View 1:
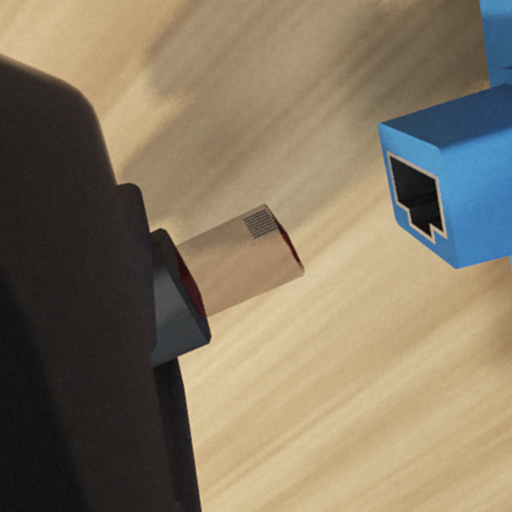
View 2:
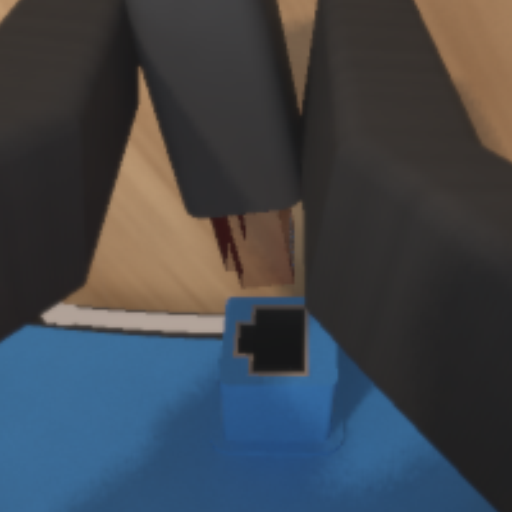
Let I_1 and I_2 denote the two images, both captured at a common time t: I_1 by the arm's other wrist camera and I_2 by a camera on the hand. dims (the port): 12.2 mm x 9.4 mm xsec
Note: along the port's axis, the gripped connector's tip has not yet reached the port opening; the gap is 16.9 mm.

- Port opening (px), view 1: (414, 191)
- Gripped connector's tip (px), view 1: (284, 235)
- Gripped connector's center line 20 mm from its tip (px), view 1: (156, 294)
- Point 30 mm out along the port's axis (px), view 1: (191, 256)
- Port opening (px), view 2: (279, 339)
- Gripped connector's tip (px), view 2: (269, 255)
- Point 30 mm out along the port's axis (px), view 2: (281, 186)
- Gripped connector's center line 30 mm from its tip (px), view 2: (221, 65)
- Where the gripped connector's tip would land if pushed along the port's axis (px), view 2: (268, 333)
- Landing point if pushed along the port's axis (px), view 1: (412, 199)
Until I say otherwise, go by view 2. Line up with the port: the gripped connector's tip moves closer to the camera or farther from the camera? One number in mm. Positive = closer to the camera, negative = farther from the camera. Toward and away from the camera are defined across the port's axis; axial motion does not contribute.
+1.2
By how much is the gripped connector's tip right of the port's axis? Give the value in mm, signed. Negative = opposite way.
-1.5
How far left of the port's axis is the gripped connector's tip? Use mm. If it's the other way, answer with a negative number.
+1.5
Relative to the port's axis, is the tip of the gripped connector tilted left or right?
Right
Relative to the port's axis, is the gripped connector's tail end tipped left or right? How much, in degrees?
Left, 10°
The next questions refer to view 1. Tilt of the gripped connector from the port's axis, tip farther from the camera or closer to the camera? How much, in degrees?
Closer, 4°
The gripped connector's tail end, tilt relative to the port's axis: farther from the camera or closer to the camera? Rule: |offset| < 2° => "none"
Farther
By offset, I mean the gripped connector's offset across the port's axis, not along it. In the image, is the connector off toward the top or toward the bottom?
Bottom
